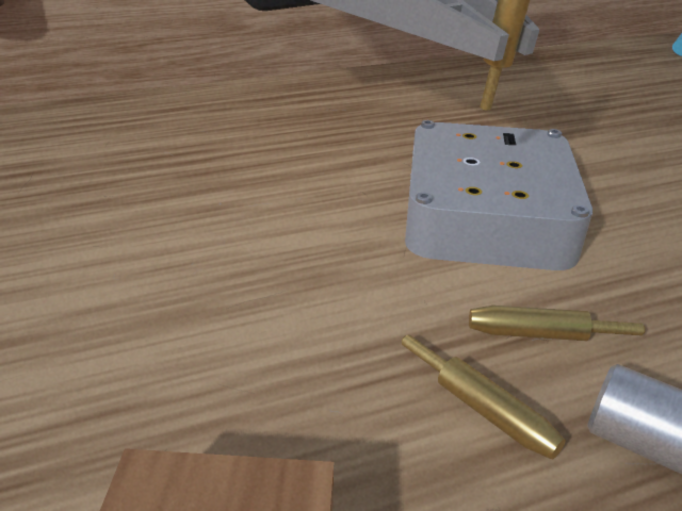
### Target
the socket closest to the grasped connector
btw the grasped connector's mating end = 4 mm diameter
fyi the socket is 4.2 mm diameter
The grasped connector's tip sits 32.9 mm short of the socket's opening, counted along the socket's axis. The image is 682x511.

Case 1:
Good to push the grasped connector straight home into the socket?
Not yet. Tilt the grasped connector's rear end 5° left and 5° to the far side, pivoting on its tip. Then push it straight in.
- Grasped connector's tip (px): (485, 108)
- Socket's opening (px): (473, 191)
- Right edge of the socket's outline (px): (479, 191)
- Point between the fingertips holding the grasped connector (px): (517, 45)
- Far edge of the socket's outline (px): (474, 188)
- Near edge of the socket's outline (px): (473, 193)
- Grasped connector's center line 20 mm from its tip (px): (499, 55)
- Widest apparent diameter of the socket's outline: 11 px
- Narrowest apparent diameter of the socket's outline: 5 px
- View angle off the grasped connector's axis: 63°
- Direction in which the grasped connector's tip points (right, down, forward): [-0.08, 0.76, 0.65]
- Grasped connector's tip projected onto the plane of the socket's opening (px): (472, 190)
